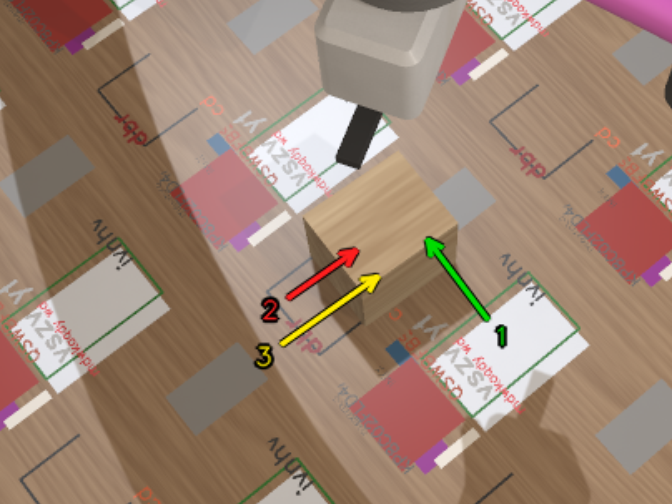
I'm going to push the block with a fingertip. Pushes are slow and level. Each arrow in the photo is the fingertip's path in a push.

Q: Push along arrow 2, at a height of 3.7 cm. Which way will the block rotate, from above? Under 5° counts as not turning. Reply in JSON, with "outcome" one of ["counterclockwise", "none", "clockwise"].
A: {"outcome": "none"}
